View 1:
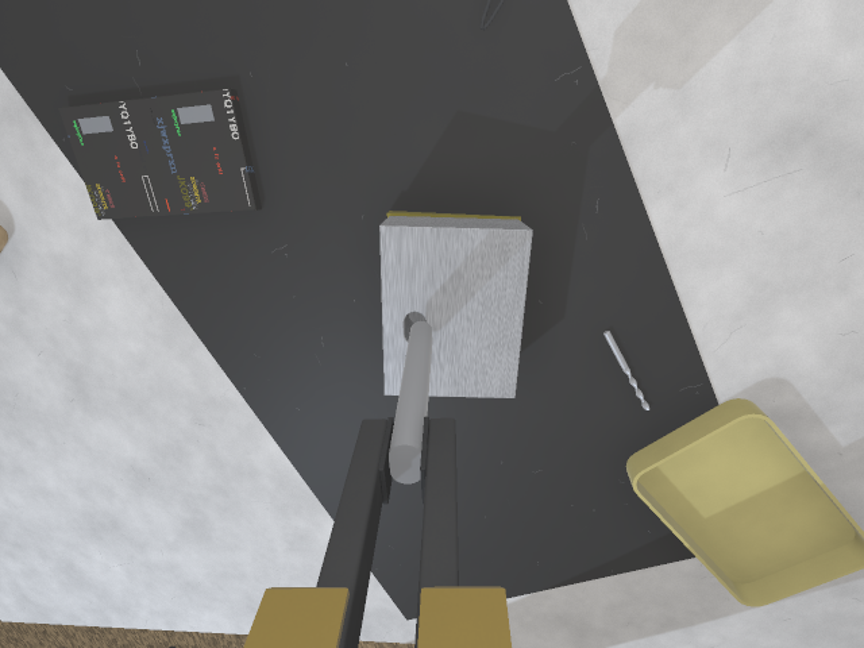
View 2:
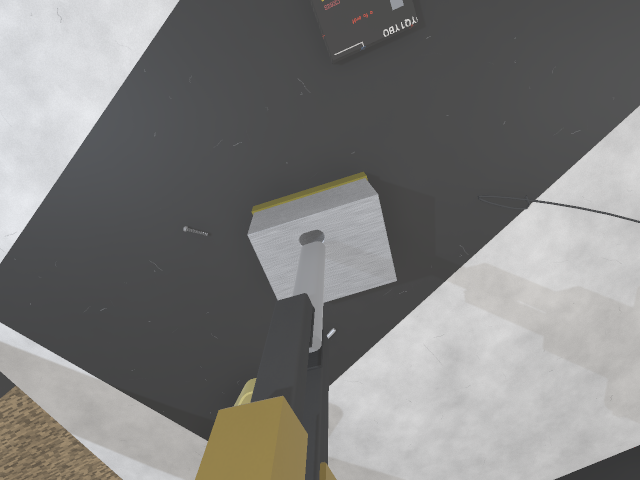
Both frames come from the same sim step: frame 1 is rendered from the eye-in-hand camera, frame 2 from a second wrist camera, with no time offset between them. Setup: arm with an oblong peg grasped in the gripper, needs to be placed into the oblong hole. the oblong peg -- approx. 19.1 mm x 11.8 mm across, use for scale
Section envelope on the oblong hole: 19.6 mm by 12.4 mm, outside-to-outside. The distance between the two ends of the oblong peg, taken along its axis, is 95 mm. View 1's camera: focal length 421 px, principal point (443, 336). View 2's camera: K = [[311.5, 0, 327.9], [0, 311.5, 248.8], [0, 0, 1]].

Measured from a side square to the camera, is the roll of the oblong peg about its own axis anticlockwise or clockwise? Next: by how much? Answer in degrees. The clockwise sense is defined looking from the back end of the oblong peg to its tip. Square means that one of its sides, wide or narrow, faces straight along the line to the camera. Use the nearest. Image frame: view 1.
anticlockwise, 8.9°

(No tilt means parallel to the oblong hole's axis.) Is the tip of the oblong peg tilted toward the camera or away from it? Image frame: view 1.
toward

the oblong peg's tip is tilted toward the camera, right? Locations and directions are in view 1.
yes

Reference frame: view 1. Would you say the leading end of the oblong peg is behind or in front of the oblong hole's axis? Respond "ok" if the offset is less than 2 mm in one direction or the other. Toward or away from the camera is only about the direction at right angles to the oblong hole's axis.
ok
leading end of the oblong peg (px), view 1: (421, 336)
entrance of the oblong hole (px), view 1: (415, 328)
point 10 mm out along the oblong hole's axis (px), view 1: (413, 335)
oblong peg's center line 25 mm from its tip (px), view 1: (418, 360)
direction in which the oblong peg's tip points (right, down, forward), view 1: [0.01, -0.48, 0.88]
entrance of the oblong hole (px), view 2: (311, 239)
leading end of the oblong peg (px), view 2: (313, 249)
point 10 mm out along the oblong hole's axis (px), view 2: (312, 244)
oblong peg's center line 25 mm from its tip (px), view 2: (311, 267)
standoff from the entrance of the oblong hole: 9.5 mm
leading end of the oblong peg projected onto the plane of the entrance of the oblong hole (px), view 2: (312, 243)
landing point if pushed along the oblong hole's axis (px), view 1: (422, 330)

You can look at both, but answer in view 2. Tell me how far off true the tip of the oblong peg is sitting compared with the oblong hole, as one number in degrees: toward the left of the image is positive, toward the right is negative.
-6.6°

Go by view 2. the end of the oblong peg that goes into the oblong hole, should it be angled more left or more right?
left
